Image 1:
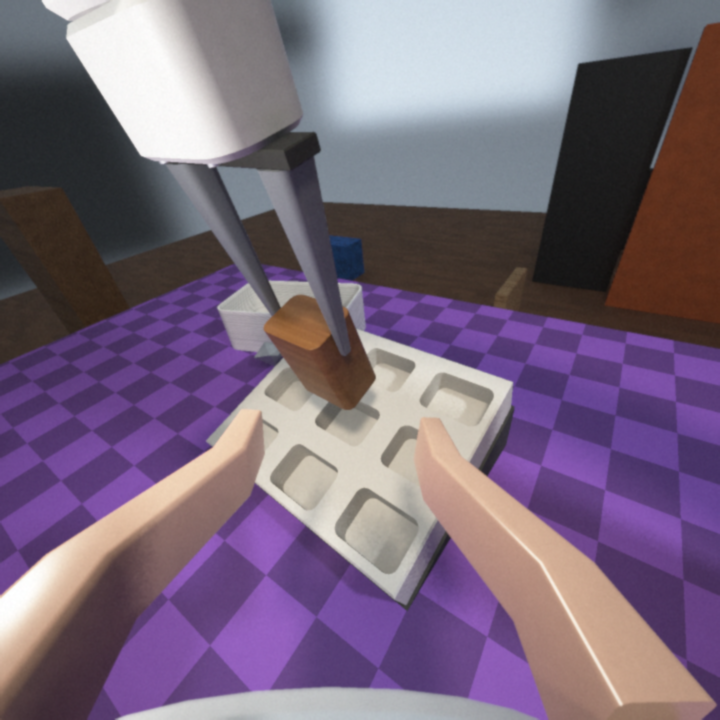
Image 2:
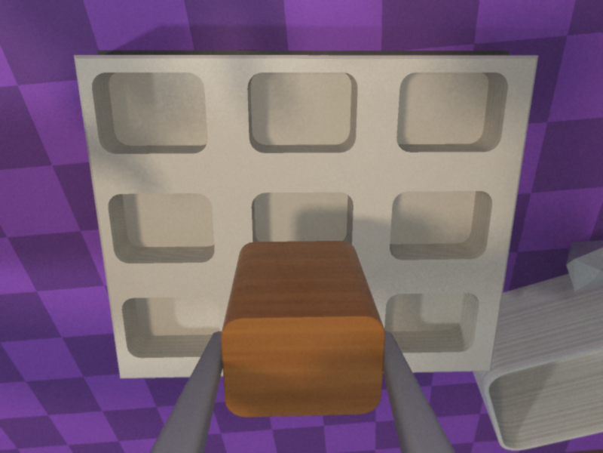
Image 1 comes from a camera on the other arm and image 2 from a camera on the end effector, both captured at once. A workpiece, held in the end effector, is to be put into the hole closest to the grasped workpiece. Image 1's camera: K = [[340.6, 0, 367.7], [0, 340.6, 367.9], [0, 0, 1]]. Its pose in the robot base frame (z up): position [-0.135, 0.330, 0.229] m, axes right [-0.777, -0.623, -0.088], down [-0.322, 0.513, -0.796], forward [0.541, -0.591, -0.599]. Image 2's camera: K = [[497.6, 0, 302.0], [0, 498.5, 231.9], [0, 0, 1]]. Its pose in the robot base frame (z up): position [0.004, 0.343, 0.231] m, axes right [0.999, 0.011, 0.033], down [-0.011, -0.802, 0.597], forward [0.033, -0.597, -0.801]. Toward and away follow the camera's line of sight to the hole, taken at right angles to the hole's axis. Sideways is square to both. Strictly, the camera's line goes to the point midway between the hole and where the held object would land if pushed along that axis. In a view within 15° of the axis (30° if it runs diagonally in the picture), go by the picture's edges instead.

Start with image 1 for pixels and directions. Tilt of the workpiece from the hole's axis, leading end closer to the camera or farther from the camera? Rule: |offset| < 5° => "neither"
neither

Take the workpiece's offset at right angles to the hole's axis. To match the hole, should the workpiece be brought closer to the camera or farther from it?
Closer

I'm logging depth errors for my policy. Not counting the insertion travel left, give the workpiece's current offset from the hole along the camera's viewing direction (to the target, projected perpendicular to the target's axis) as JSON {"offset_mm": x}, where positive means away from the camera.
{"offset_mm": 0.9}

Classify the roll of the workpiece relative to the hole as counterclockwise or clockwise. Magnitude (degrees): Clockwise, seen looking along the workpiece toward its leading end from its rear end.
0°
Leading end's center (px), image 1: [339, 381]
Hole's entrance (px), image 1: [346, 417]
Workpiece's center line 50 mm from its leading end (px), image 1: [312, 333]
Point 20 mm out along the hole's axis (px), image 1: [338, 404]
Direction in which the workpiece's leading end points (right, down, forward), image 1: [0.27, 0.61, 0.75]
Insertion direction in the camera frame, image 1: [0.27, 0.61, 0.75]
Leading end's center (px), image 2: [298, 279]
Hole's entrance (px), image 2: [302, 227]
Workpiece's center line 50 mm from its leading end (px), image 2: [302, 346]
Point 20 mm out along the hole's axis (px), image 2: [304, 242]
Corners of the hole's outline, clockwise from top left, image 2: [251, 192], [353, 191], [351, 260], [253, 262]
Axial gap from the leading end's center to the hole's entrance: 39.7 mm
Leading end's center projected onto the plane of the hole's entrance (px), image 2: [295, 244]
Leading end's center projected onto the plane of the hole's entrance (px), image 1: [356, 410]
